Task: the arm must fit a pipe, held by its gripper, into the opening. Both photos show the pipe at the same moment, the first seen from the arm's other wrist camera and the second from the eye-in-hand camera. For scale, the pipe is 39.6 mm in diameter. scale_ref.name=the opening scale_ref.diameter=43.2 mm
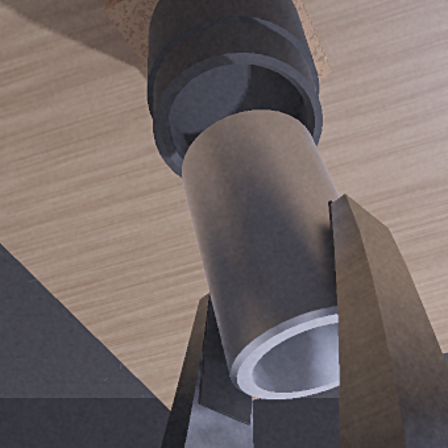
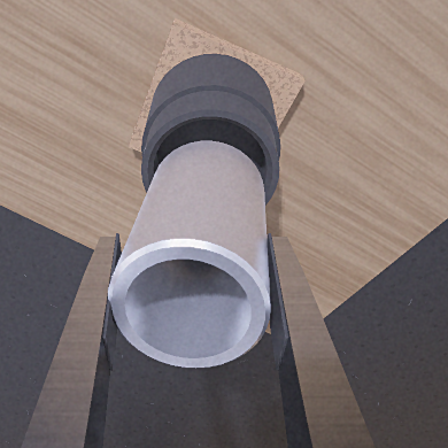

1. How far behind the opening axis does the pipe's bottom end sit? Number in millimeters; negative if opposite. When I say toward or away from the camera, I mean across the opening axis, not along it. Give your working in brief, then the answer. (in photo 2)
Photo 2: tip at (207, 195), opening at (209, 175)
Photo 1: tip at (249, 166), opening at (239, 131)
Let g be the gap along the axis, d the offset away from photo 2's camera, and s the offset to the right in photo 2
s ≈ -0.6 mm
In photo 2 it looks 7.0 mm out along the axis: 0.52 g + 0.86 d = 7.0
In photo 1 it looks 10.2 mm out along the axis: 0.6 g - 0.59 d + 0.54 s = 10.2
Solving: g = 16.0 mm, d = -1.5 mm
So: -1.5

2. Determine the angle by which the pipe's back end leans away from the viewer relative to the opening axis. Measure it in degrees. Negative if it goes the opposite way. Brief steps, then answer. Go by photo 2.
If it were straight, the pipe would be seen about 34° from end-on
It's seen about 26° from end-on
Its back end leans 34 - 26 = 8° toward the viewer, so its tip points away from the viewer
So: -8

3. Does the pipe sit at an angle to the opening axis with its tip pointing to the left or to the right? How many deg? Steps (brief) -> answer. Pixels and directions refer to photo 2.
Tip at (207, 195)
50 mm back along its center line: (193, 277)
If it were straight, that would be at (203, 296)
The difference has a component of 10.9 px to the left
At about 3.72 px/mm, that's 10.9 / 3.72 = 2.9 mm
Its back end leans asin(2.9 / 50) = 3° that way, so its tip points to the right
So: Right, 3 degrees

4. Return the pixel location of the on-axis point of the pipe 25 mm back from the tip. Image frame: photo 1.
(272, 229)

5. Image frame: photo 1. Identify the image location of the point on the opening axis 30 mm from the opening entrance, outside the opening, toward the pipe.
(249, 198)

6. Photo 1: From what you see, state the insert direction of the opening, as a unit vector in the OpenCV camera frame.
[-0.13, -0.76, 0.64]

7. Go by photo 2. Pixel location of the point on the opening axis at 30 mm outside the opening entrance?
(208, 222)

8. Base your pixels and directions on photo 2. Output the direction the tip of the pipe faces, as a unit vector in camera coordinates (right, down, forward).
[0.12, -0.53, 0.84]

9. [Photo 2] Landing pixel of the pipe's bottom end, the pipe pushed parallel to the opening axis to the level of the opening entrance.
(208, 171)

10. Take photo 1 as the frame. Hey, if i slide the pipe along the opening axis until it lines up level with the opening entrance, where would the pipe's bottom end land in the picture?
(244, 132)

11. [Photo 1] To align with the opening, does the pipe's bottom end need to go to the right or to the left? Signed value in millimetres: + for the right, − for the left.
-1.4
